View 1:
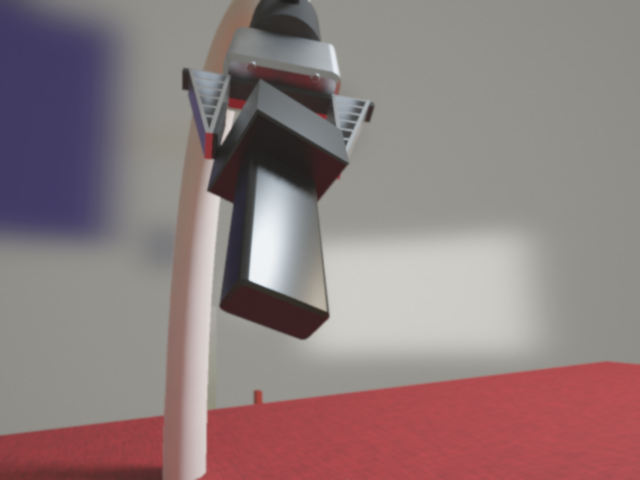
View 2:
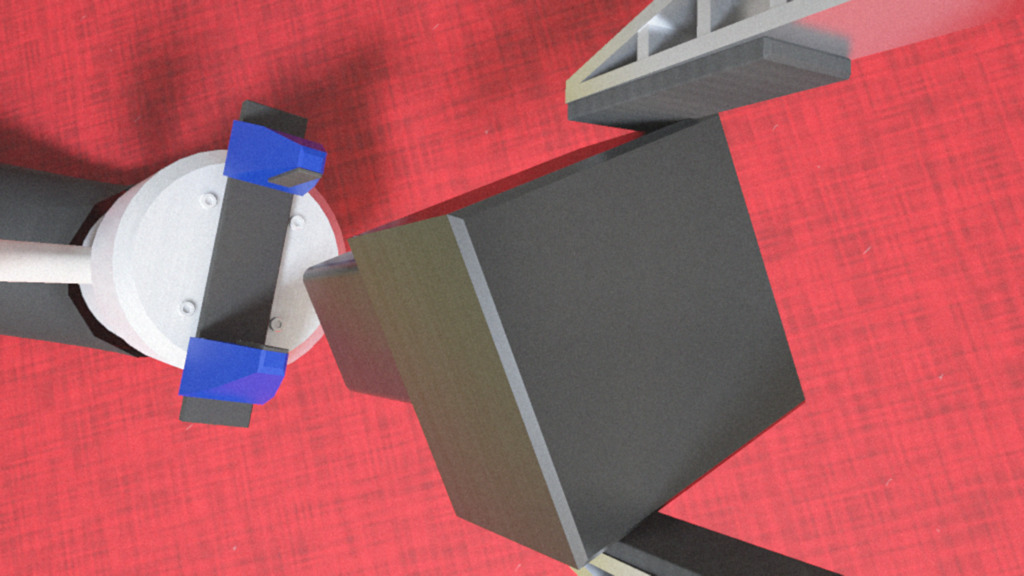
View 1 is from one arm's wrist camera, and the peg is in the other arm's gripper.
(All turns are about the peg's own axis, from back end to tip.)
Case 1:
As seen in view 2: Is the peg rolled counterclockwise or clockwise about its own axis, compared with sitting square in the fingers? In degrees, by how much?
Counterclockwise, 23°
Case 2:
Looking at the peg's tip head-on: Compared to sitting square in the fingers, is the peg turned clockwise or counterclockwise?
Clockwise
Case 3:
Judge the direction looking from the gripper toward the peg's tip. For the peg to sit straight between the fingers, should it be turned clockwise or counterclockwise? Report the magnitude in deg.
Clockwise, 23°
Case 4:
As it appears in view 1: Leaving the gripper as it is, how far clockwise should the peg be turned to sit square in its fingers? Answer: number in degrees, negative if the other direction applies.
-23
